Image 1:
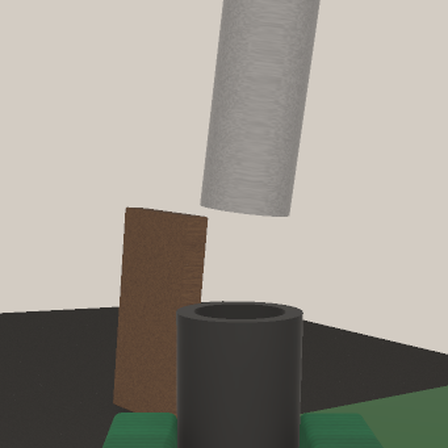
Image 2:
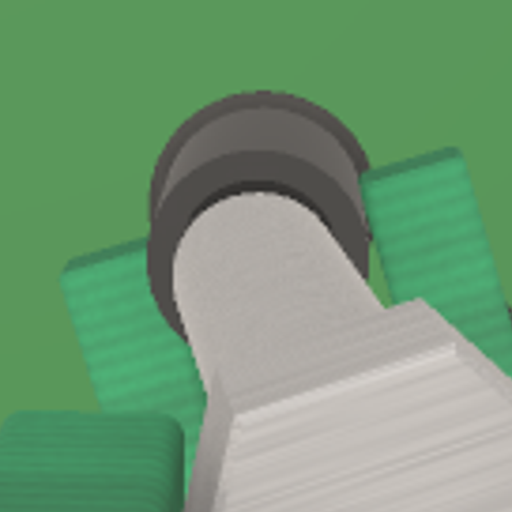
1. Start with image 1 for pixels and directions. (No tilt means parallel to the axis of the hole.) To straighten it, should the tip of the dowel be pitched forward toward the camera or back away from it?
The tip should be pitched forward toward the camera.
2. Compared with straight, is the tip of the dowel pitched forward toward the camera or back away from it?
The tip is pitched back away from the camera.
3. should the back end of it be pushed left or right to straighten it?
left
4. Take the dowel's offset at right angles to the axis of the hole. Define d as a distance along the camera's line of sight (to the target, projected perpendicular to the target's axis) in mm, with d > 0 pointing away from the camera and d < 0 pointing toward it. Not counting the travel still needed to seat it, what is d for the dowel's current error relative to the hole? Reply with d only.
2
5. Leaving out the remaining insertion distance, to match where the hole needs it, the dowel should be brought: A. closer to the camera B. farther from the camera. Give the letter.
A
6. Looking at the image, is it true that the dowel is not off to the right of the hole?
No
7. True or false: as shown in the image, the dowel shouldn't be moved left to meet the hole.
False
